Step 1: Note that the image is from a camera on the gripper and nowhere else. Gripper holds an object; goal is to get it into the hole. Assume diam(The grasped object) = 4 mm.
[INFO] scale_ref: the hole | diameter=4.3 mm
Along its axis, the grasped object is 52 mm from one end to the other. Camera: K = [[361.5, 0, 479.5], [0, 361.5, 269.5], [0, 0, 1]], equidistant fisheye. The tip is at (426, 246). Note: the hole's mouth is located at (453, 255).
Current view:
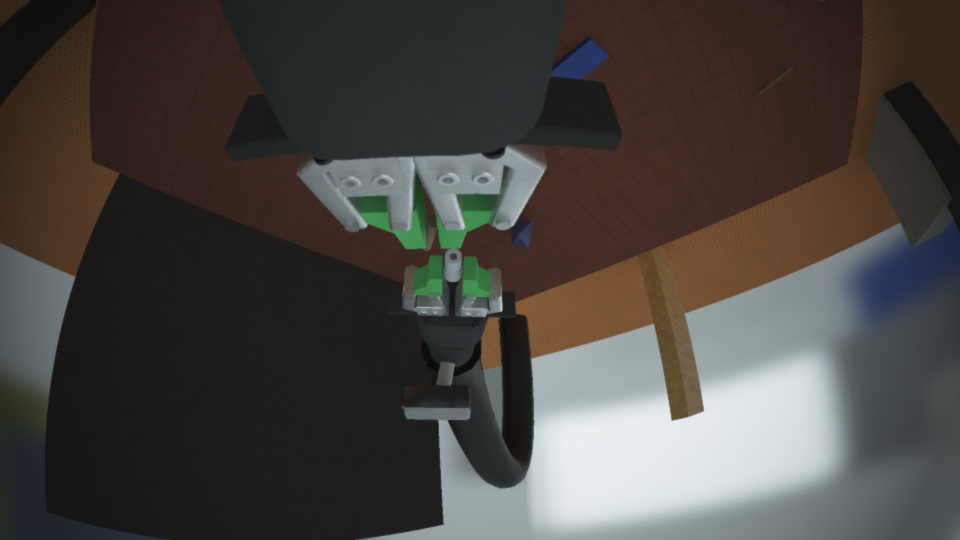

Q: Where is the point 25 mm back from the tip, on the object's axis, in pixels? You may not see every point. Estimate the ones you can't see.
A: (429, 236)

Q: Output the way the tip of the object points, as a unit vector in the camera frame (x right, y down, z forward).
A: [-0.19, 0.10, 0.98]

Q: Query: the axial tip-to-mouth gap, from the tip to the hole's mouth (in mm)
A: 28.1

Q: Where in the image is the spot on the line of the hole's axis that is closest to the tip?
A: (454, 229)

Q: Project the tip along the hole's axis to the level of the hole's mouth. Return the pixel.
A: (429, 271)

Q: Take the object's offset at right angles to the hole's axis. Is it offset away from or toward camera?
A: Toward

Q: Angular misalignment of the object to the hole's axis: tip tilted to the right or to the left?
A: left

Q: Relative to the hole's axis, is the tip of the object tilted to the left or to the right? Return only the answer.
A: left

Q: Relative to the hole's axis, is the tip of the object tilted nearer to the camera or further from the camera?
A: further

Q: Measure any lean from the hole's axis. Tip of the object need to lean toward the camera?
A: Yes
